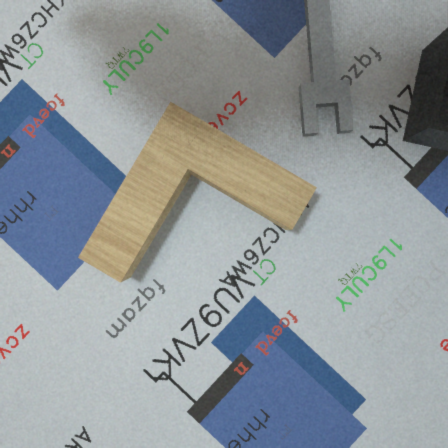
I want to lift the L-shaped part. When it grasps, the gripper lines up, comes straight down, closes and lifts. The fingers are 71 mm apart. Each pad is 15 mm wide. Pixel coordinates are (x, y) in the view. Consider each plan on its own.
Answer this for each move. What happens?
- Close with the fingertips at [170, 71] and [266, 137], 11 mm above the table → The fingers miss it, and close on air.
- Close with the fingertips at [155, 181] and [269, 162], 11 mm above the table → A finger hits the L-shaped part on the way in.
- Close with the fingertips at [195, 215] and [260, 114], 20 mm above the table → It's held firmly, and lifts cleanly.
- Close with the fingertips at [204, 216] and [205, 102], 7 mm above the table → It's held firmly, and lifts cleanly.
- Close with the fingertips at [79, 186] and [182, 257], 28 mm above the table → The fingers miss it, and close on air.
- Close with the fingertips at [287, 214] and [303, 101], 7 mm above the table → A finger hits the L-shaped part on the way in.
